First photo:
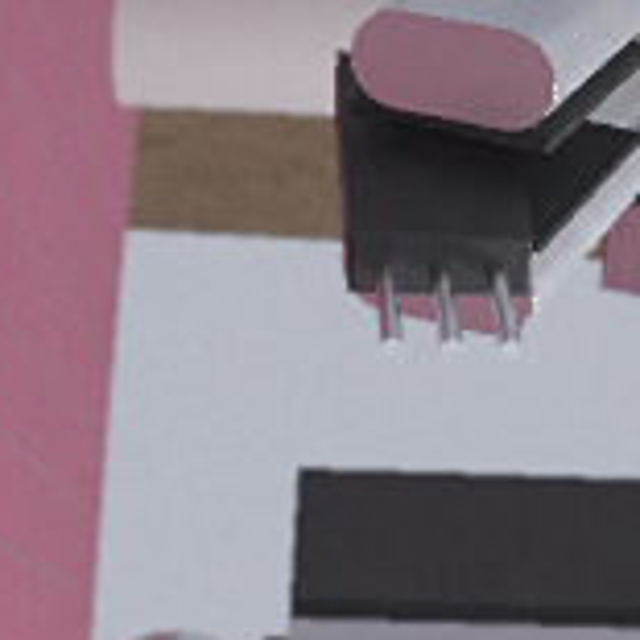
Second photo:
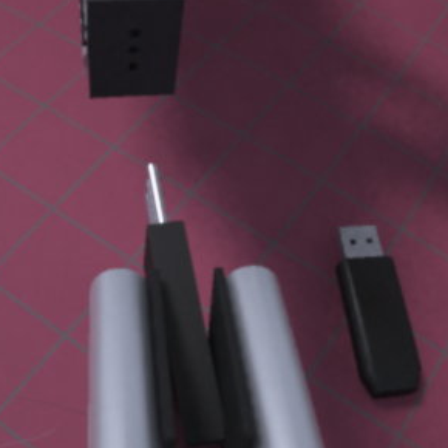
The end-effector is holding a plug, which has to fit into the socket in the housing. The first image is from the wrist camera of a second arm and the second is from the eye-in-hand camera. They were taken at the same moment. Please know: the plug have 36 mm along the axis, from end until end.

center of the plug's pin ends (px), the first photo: (452, 348)
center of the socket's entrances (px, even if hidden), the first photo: (501, 585)
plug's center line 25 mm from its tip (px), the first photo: (422, 147)
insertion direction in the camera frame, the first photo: [0.04, 0.63, -0.77]
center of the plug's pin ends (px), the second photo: (150, 181)
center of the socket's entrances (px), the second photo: (133, 51)
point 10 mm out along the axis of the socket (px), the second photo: (139, 101)
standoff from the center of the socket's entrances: 22.4 mm
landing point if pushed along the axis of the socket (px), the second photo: (136, 59)
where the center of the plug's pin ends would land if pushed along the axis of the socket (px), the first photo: (466, 578)

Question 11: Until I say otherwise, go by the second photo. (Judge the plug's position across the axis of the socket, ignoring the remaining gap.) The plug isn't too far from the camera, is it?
Yes, it is.

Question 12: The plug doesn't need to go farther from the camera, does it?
No, it doesn't.

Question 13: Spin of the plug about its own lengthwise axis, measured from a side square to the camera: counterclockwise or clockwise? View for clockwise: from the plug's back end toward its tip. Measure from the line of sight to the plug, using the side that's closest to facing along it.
clockwise

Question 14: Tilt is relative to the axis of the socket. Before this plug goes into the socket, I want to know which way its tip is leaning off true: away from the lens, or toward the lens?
Toward the lens

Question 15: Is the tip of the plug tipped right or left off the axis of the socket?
left

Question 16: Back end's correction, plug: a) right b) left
b

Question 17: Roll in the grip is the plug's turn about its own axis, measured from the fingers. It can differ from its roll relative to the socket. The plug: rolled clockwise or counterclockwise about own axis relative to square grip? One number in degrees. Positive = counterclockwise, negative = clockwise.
-0.4

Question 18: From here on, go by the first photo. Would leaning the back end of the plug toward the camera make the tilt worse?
Yes

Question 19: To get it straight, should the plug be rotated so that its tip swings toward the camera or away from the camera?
Toward the camera
